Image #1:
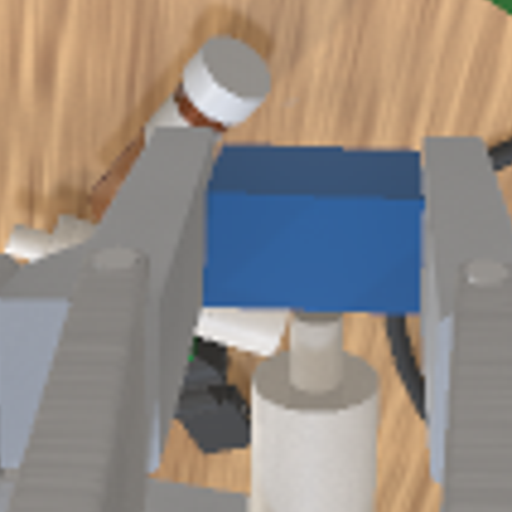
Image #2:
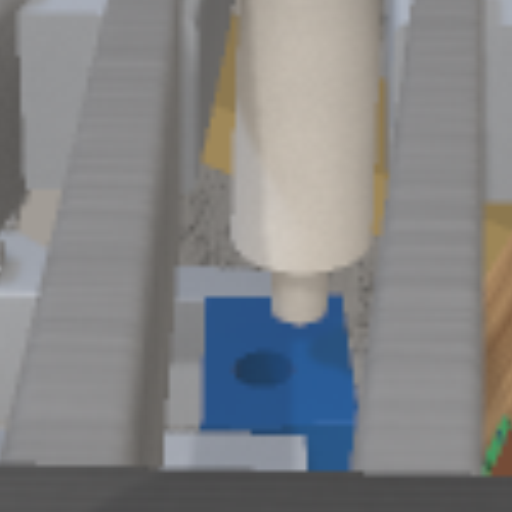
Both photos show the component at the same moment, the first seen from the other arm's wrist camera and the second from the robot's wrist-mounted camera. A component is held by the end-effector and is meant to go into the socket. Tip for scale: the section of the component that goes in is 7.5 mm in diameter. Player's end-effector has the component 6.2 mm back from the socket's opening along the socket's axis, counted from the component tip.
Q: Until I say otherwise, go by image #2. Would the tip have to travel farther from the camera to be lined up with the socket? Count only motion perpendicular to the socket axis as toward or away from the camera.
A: No

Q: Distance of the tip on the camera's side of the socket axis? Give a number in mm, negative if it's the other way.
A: -3.5

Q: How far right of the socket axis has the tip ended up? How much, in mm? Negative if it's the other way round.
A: 4.3

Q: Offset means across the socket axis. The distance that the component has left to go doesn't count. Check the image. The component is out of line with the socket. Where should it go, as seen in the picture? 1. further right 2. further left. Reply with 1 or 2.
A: 2

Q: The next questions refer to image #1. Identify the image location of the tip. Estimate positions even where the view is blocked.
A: (317, 312)

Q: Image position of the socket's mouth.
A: (293, 284)

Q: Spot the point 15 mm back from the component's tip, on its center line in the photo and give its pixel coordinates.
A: (314, 409)

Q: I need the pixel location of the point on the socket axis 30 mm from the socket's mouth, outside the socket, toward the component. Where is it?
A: (289, 482)

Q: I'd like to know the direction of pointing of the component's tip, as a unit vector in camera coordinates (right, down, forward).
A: [0.03, -0.98, -0.20]

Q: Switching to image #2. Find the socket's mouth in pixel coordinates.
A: (263, 369)

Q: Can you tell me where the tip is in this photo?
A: (298, 308)

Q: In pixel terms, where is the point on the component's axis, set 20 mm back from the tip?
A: (304, 163)

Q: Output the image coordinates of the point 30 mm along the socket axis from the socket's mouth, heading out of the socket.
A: (271, 147)

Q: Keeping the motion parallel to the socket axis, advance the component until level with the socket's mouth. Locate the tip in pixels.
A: (297, 353)

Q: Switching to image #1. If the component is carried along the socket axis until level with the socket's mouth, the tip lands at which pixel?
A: (318, 271)
